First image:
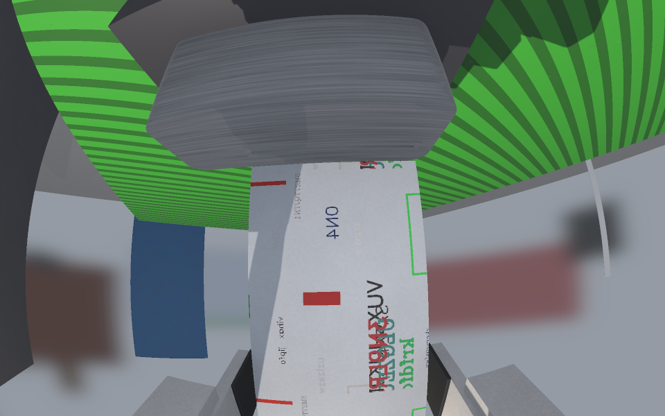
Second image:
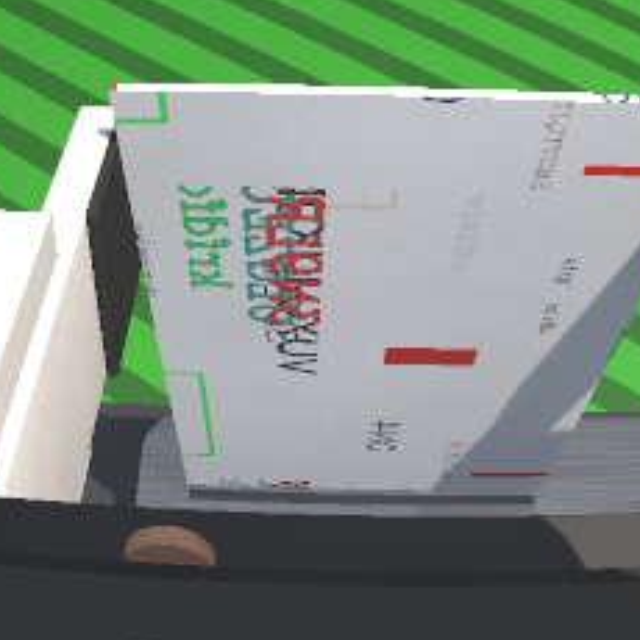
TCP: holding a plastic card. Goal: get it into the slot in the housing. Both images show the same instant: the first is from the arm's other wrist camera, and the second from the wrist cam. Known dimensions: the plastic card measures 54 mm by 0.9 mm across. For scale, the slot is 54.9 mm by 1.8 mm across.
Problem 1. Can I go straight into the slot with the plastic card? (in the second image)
Yes. It's lined up and straight, so guide it straight in.
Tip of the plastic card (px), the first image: (333, 162)
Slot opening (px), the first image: (332, 147)
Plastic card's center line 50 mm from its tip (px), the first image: (339, 324)
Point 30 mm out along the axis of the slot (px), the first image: (335, 239)
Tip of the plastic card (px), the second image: (365, 487)
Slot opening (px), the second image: (363, 499)
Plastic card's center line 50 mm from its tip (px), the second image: (395, 317)
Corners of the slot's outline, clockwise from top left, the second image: (193, 488), (531, 494), (531, 505), (192, 499)
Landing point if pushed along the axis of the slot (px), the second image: (362, 500)
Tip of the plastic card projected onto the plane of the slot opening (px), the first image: (332, 147)
